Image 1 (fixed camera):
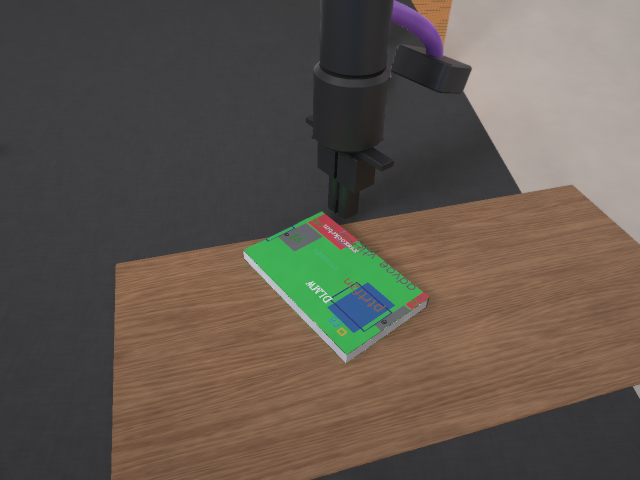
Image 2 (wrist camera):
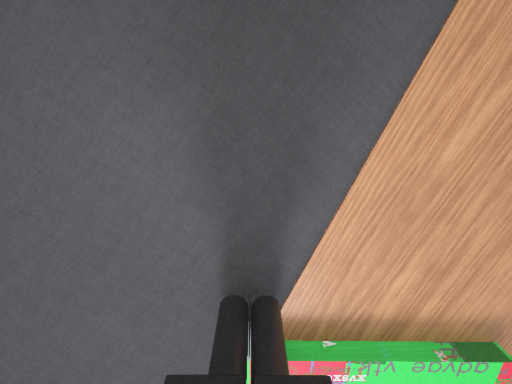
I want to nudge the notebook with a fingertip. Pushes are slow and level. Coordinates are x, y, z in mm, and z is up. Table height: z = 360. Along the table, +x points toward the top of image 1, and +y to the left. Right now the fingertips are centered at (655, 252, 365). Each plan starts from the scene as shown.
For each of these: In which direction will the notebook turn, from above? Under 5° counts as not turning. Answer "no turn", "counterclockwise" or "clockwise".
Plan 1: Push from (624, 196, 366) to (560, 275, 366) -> no turn
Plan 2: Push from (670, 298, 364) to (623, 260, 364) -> clockwise
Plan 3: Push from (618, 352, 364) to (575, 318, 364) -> counterclockwise
